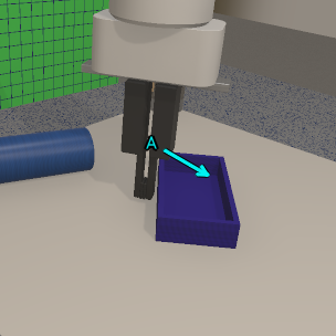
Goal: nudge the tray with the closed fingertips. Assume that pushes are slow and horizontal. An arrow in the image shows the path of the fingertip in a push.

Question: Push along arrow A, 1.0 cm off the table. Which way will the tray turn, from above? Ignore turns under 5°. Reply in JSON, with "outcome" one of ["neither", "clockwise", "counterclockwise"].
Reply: {"outcome": "clockwise"}
